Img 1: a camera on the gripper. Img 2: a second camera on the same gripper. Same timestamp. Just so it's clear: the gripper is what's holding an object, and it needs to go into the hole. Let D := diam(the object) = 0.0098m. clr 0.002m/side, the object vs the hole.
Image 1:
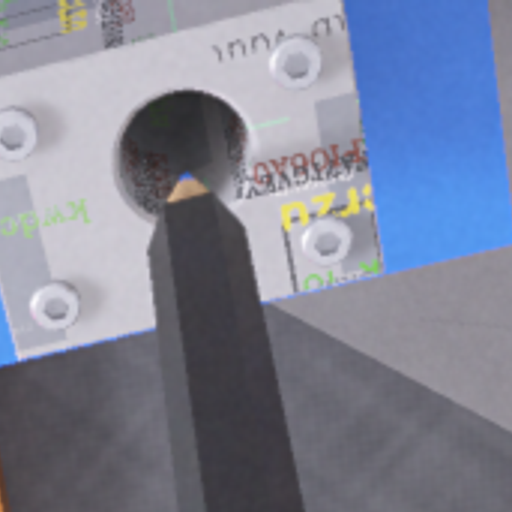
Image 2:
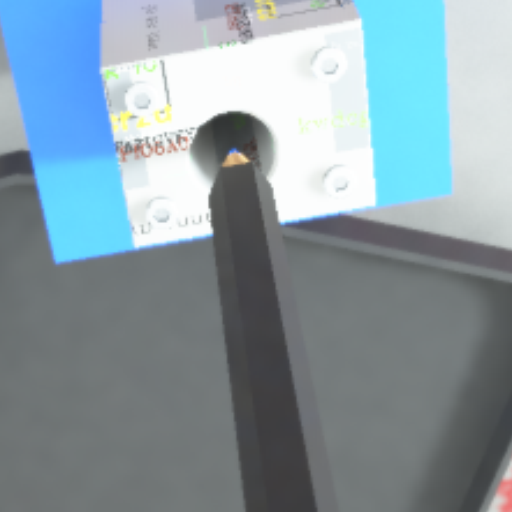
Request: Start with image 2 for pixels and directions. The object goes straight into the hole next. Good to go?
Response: Yes. It's lined up and straight, so push it straight in.
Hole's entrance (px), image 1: x=185, y=159
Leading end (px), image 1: x=186, y=178
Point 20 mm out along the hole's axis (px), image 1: x=198, y=238
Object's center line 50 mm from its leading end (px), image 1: x=223, y=403
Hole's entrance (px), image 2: x=232, y=155
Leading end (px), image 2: x=233, y=151
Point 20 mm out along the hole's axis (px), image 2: x=240, y=207
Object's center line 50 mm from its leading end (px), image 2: x=257, y=299
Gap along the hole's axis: 1.7 mm
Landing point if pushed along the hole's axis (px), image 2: x=232, y=147
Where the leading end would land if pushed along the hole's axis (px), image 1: x=185, y=171

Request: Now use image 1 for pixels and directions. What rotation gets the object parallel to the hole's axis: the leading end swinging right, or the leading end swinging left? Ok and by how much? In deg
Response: 0°
